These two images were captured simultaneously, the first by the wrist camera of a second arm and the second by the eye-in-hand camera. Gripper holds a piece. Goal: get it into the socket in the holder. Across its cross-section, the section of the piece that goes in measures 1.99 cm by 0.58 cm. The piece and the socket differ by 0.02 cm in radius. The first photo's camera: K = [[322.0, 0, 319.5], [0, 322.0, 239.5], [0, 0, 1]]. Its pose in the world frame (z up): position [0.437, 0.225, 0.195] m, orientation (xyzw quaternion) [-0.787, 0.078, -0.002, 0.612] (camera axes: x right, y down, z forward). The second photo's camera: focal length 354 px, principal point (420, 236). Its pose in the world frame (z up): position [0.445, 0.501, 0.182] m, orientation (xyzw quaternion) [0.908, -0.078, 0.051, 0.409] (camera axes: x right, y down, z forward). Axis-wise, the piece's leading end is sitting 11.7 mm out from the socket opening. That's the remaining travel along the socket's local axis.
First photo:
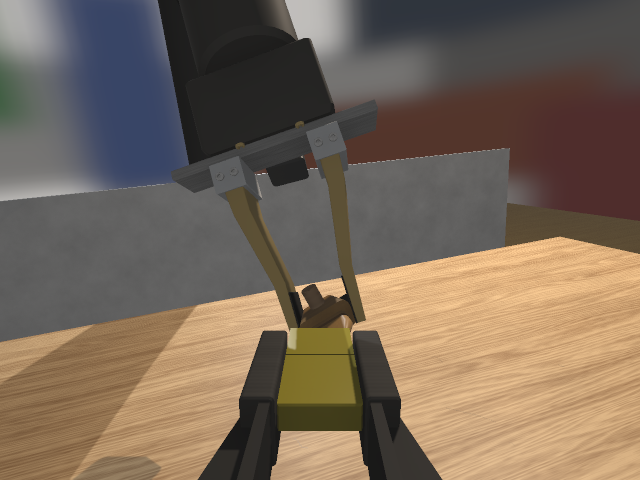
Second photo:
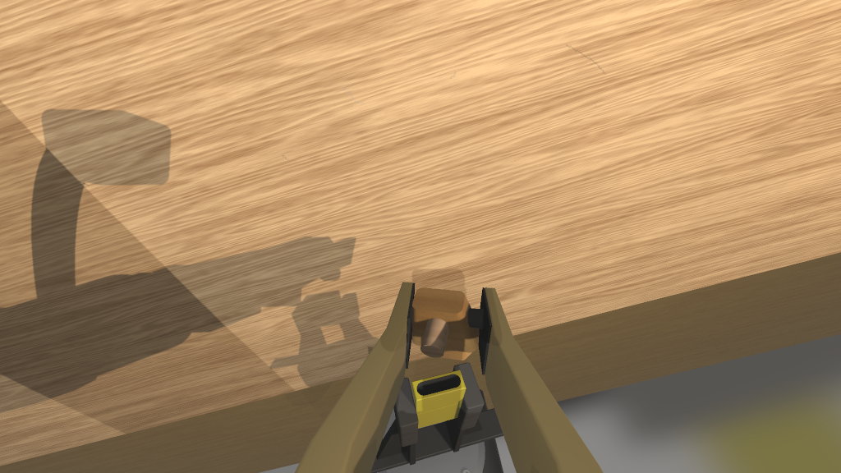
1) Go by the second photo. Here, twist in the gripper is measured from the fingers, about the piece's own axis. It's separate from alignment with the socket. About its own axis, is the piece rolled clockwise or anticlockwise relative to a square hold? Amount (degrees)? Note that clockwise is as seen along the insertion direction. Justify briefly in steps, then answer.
Across its tip, its midline runs from (435, 352) to (466, 356)
Square in the fingers, that would run from (435, 354) to (466, 354)
So it's rolled about 10° clockwise
Final answer: Clockwise, 10°
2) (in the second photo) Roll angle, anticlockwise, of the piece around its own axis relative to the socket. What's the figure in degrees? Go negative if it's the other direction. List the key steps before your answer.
Across its tip, its midline runs from (435, 352) to (466, 356)
Matched to the socket, that would run from (435, 359) to (465, 349)
So it's rolled about 28° clockwise
Final answer: -28
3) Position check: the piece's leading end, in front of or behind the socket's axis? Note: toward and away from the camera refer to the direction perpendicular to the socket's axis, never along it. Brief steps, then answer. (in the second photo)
The second photo: tip at (450, 354), socket at (438, 384)
The first photo: tip at (335, 338), socket at (320, 337)
Let g be the gap along the axis, d the offset away from the second photo's camera, and s the offset to the right in the second photo
s ≈ 3.1 mm
In the second photo it looks 13.0 mm out along the axis: 0.36 g + 0.93 d - 0.02 s = 13.0
In the first photo it looks -0.4 mm out along the axis: 0.5 g - 0.78 d + 0.38 s = -0.4
Solving: g = 11.7 mm, d = 9.5 mm
Final answer: Behind
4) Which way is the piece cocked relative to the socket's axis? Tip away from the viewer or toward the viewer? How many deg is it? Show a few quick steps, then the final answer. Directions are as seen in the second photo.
Tip at (450, 354)
30 mm back along its center line: (441, 314)
If it were straight, that would be at (457, 318)
The difference has a component of 2.0 px away from the viewer
At about 2.28 px/mm, that's 2.0 / 2.28 = 0.9 mm
Its tail end leans asin(0.9 / 30) = 2° that way, so its tip points toward the viewer
Final answer: Toward, 2°
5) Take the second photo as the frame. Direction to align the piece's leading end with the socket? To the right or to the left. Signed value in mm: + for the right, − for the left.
-3.1
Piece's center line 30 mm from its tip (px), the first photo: (323, 315)
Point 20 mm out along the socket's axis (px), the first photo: (320, 314)
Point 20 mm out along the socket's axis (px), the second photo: (441, 365)
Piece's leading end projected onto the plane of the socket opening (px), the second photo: (448, 365)
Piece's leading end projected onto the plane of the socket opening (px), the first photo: (337, 353)
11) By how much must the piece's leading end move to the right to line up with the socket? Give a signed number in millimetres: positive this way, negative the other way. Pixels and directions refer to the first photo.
-6.5
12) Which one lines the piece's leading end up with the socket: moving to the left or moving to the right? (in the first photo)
Left
